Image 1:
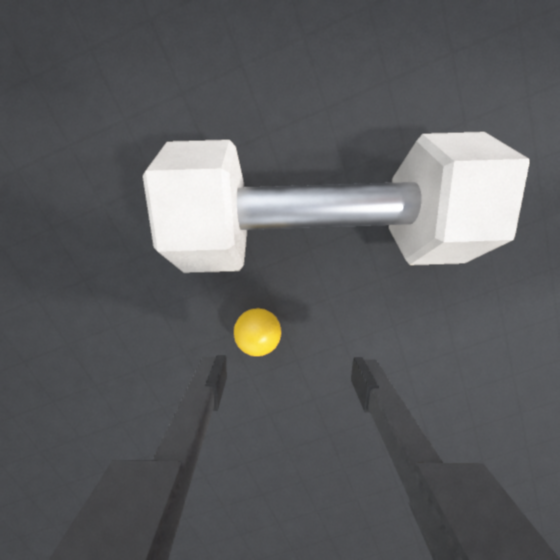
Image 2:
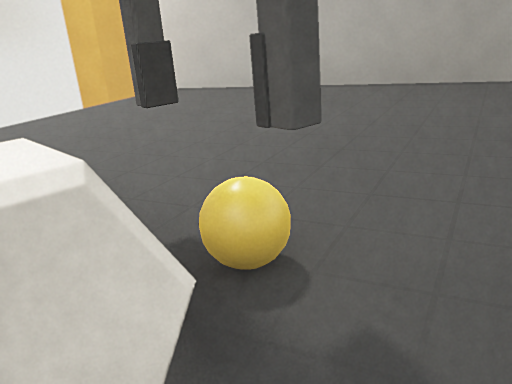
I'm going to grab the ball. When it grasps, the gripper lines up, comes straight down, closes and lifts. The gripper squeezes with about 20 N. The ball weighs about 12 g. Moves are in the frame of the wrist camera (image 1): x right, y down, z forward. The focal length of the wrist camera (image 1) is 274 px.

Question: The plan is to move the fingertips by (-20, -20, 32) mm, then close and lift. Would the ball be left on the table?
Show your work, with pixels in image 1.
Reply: Open fingertips: (206, 323) and (311, 325)
Their height above the table: 18 mm
Way in: clear.
The fingers overlap it by 16 mm from their tips.
Width at the pads: 32 mm
Once gripped, the pads press on it about 10° from head-on.
Weight: about 12 g
Center of mass: (257, 331), 6 mm horizontally from the middle of where it's gripped
The pads can hold that.
Answer: No.

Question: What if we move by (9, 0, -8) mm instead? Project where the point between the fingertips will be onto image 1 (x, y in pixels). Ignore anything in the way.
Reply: (305, 372)

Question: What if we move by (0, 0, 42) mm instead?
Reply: (287, 349)
